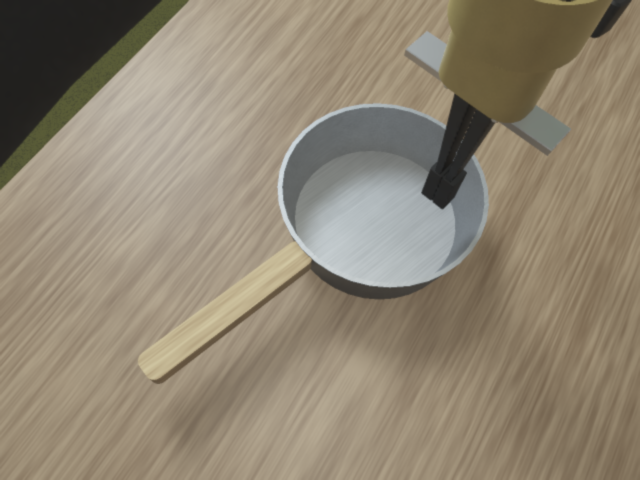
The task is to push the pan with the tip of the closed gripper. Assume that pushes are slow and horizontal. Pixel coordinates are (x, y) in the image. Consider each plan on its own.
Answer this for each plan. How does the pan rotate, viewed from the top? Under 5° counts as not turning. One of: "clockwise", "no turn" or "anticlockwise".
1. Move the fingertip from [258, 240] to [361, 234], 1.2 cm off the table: anticlockwise
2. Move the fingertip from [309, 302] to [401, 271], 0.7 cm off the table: anticlockwise
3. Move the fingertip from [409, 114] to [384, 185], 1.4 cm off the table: no turn
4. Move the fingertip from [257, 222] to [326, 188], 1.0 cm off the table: clockwise
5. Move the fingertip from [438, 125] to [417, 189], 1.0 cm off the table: clockwise
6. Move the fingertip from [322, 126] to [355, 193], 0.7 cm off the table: no turn
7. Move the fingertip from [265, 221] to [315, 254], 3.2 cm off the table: anticlockwise
